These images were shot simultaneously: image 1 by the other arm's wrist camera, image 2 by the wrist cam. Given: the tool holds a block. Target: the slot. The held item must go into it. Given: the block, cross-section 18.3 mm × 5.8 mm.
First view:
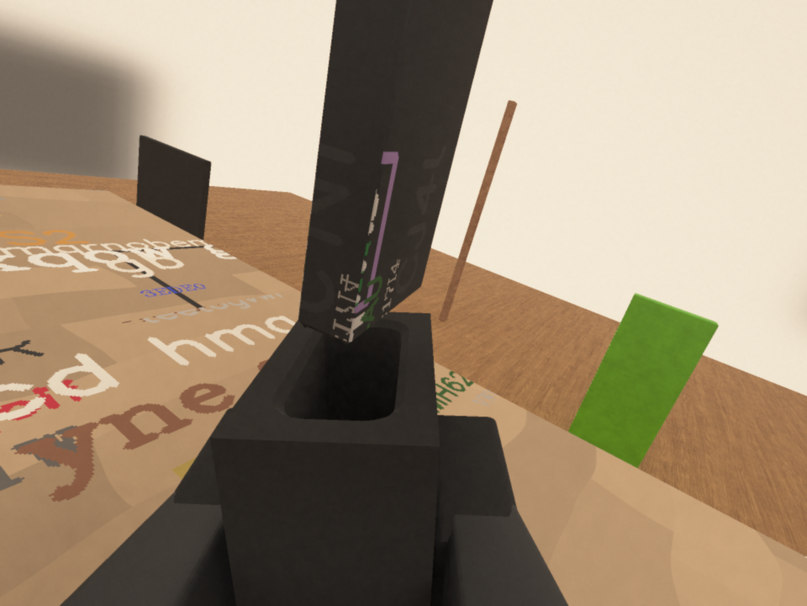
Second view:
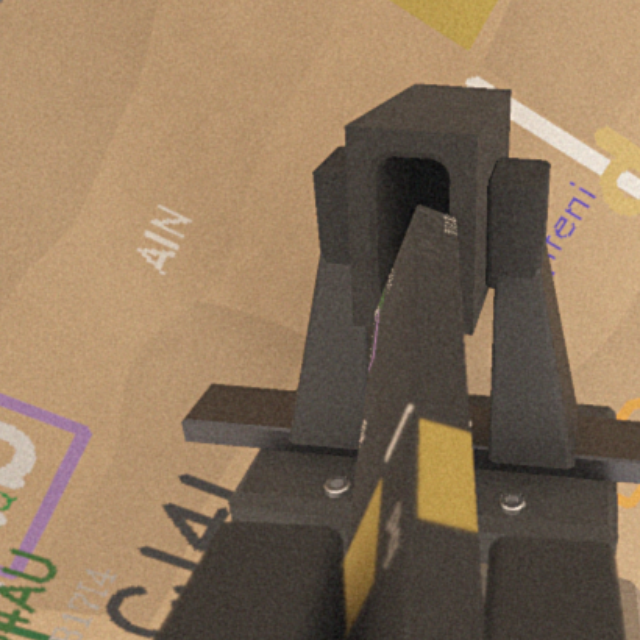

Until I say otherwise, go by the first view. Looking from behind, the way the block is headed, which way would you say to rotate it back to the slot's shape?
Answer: Counterclockwise.
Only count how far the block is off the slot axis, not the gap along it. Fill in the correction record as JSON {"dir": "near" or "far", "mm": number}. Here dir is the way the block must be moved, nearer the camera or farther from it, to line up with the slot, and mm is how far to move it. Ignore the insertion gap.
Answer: {"dir": "far", "mm": 2.1}
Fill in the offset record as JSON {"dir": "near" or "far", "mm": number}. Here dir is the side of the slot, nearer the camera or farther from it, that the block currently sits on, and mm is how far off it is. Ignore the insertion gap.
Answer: {"dir": "near", "mm": 2.1}
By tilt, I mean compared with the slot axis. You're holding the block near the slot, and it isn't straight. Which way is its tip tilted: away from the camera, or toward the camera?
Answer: away
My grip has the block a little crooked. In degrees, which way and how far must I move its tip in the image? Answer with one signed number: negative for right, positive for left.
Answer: -10°
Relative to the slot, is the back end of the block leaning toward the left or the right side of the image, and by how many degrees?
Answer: Toward the right side, 10 degrees
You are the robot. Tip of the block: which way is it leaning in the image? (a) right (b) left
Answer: b
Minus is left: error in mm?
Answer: 1.8 mm
